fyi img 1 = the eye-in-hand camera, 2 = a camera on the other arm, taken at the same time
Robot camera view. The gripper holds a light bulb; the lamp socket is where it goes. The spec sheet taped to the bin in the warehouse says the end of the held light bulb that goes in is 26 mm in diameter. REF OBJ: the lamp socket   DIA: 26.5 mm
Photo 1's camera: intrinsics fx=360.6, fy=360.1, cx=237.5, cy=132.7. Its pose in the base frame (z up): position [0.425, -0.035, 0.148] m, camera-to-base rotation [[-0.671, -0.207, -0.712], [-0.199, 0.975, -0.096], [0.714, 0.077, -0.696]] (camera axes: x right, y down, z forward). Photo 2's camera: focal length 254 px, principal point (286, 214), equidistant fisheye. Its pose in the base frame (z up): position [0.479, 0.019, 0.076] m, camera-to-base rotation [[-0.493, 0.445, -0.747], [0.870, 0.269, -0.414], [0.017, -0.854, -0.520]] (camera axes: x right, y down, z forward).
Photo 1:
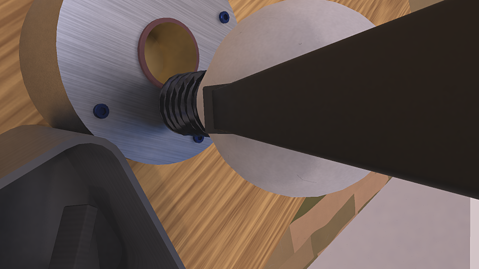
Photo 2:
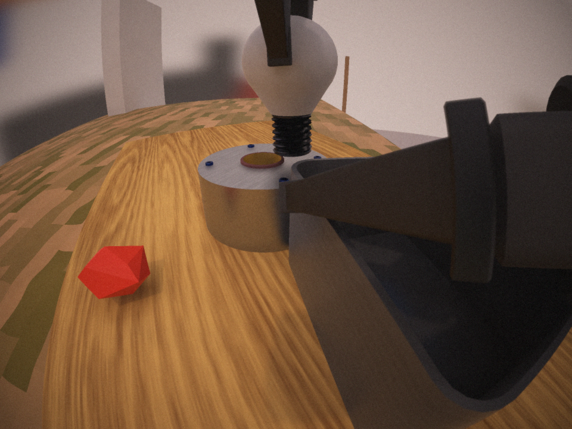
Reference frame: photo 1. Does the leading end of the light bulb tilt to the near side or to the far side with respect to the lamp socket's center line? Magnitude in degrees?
Far side, 2 deg
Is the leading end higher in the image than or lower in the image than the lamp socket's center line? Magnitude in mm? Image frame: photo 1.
Lower, 20.9 mm
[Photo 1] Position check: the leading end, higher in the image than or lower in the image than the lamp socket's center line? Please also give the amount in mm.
Lower, 20.9 mm
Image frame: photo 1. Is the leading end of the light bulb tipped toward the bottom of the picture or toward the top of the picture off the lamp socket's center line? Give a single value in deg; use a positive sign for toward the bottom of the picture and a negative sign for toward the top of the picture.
3
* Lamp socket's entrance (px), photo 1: (172, 54)
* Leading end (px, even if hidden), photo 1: (183, 104)
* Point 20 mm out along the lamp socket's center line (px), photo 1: (202, 50)
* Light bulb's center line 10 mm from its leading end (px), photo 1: (198, 104)
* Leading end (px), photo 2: (292, 151)
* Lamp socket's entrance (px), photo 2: (262, 158)
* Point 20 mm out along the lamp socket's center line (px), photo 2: (261, 130)
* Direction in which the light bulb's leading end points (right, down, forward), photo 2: [0.03, 0.84, 0.54]
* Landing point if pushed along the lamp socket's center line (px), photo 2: (292, 160)
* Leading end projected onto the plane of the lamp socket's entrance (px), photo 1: (173, 104)
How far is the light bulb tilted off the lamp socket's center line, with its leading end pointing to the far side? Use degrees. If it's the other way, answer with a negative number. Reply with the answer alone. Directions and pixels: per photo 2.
1
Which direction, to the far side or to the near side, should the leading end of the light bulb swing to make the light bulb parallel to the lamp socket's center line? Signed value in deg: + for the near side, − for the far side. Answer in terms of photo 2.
1
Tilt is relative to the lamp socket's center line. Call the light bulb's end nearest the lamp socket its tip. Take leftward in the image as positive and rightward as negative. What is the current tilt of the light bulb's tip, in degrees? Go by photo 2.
-3°
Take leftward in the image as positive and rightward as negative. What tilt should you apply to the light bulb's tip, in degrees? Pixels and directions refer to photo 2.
3°
